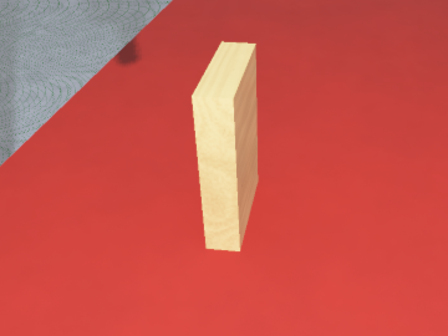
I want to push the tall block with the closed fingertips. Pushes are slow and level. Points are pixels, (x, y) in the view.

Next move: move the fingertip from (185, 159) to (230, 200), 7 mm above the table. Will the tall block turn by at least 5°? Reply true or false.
true
